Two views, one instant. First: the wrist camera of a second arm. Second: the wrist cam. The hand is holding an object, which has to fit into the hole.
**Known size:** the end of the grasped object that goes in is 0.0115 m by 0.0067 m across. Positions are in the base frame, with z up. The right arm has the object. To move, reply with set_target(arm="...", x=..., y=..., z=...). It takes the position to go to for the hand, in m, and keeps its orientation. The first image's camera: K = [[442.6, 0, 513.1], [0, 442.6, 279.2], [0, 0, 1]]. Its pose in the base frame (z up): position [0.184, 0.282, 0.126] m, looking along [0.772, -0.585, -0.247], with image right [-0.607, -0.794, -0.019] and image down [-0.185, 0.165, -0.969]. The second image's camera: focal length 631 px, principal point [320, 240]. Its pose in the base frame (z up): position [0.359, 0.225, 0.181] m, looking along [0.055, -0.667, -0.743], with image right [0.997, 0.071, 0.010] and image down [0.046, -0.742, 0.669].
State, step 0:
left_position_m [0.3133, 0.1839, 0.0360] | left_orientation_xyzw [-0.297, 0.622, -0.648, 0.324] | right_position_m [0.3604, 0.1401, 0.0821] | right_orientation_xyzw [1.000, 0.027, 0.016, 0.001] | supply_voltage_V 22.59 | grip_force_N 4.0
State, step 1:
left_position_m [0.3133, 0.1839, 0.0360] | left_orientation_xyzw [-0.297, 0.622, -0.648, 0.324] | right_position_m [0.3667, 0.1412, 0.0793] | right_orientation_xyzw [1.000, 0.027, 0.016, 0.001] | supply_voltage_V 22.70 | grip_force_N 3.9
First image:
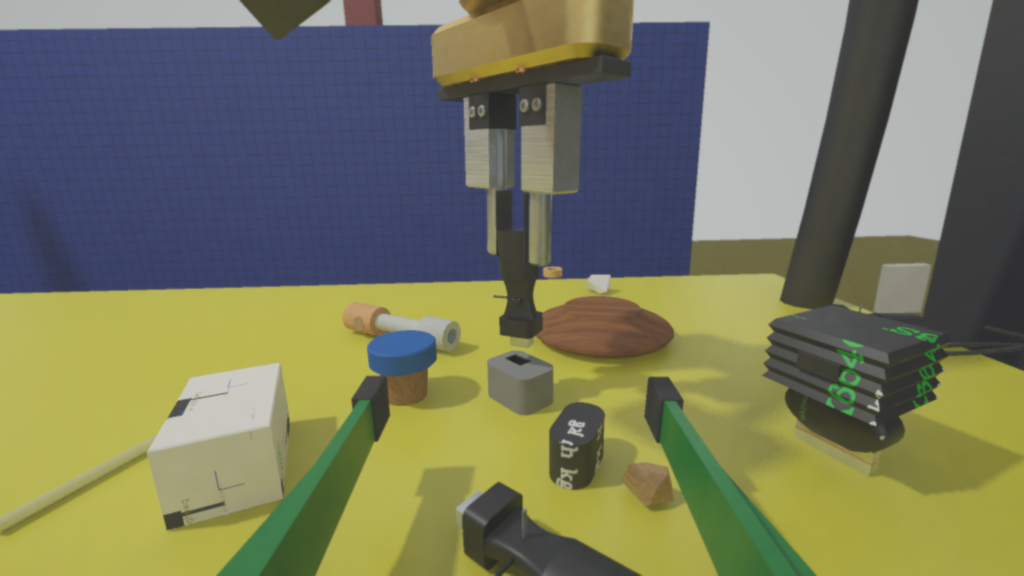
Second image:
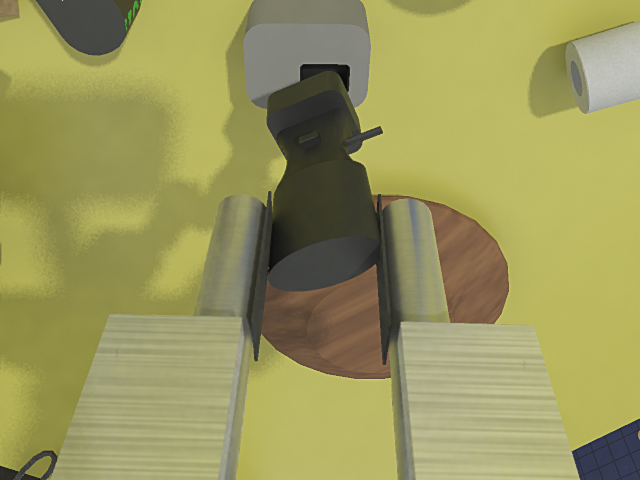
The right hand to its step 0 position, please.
set_target(arm="right", x=0.3604, y=0.1401, z=0.0821)
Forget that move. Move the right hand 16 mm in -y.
set_target(arm="right", x=0.3667, y=0.1252, z=0.0793)
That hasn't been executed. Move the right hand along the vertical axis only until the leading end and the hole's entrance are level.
set_target(arm="right", x=0.3667, y=0.1412, z=0.0695)
